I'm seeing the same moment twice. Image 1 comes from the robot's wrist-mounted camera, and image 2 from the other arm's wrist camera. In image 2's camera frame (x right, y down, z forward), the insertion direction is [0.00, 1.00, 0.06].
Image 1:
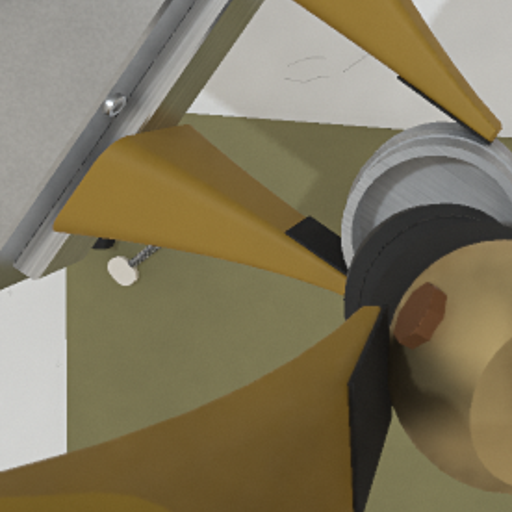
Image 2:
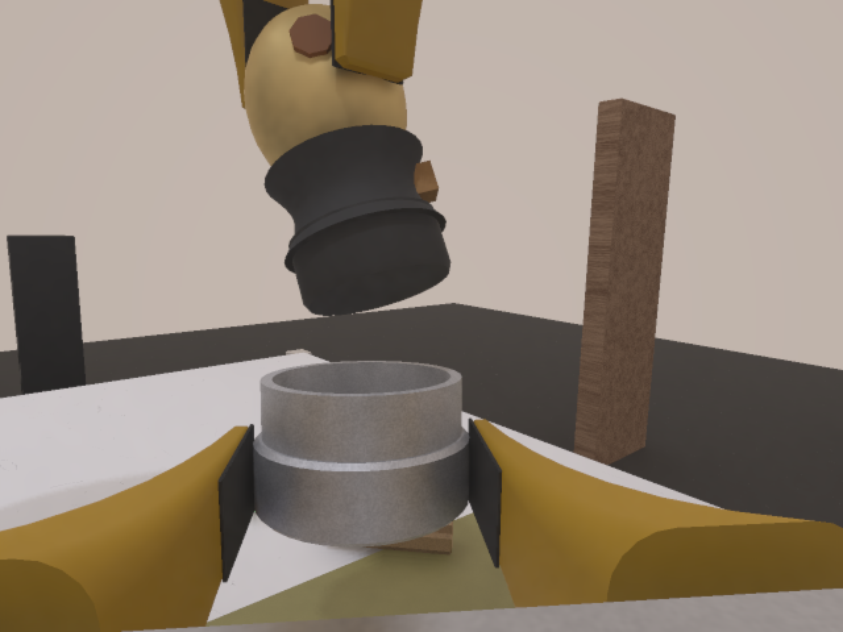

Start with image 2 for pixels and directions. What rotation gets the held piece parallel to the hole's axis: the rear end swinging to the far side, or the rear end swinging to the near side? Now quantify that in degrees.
near side, 16°
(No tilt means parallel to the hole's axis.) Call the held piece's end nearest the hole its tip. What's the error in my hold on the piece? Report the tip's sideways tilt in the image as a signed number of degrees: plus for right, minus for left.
15°
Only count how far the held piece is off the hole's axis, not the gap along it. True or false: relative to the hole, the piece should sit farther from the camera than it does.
False
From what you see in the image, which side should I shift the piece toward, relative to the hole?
The left
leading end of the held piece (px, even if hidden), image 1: [426, 281]
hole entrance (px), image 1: [436, 236]
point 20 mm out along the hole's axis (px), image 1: [426, 268]
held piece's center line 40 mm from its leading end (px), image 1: [505, 357]
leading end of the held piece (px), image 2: [380, 291]
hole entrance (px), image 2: [362, 375]
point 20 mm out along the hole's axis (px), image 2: [361, 269]
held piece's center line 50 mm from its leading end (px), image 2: [315, 66]
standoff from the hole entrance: 16 mm
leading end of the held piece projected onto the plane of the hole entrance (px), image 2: [380, 373]
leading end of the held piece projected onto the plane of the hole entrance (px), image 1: [434, 255]
